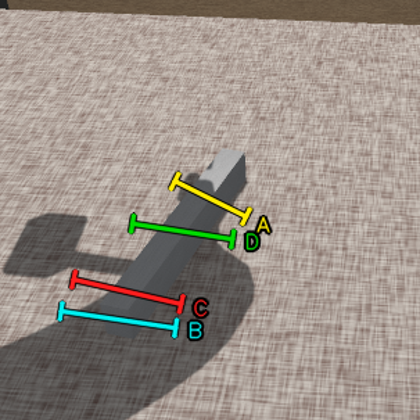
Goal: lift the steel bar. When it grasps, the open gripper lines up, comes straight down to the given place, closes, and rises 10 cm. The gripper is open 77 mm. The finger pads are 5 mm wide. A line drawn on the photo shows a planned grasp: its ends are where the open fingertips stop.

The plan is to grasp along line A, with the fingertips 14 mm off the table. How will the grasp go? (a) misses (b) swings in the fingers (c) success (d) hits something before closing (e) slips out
b
